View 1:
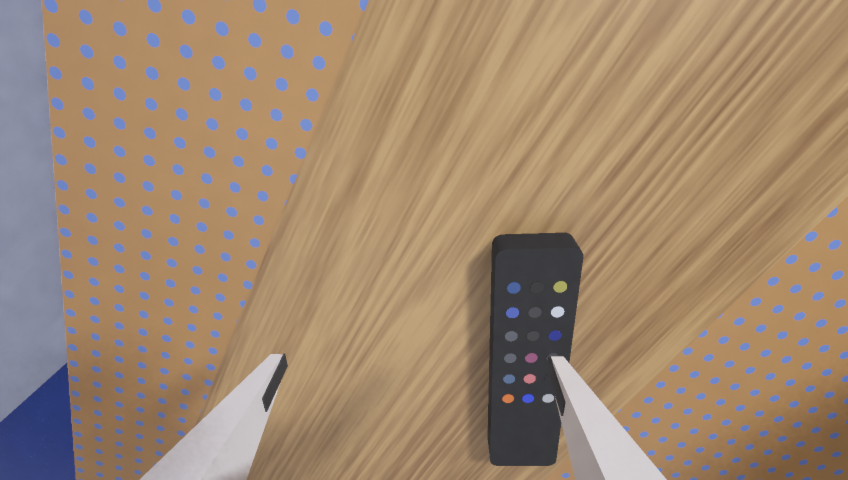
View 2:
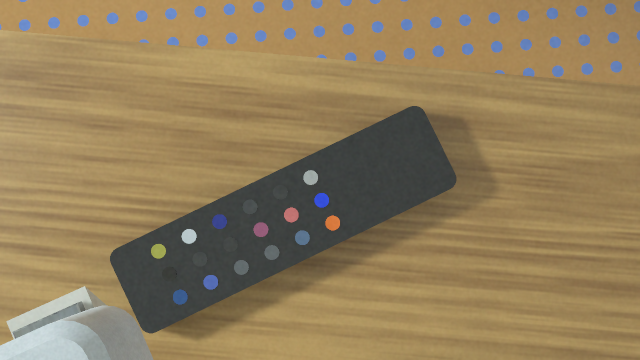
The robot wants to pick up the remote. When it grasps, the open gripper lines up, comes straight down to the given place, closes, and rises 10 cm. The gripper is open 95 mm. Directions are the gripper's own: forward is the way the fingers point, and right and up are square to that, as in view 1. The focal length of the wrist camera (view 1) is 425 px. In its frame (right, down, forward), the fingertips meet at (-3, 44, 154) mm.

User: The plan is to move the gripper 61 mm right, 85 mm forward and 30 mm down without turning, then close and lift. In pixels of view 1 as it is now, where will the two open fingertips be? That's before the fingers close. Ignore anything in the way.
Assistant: (448, 297) and (617, 297)

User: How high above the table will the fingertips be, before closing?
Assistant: 4 mm

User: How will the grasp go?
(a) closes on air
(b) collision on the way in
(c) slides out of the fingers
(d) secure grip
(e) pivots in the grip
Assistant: d

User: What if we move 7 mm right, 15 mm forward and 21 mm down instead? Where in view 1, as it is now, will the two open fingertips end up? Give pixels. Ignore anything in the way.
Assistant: (321, 373) and (550, 375)

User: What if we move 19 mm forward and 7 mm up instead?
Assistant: (299, 313) and (538, 314)
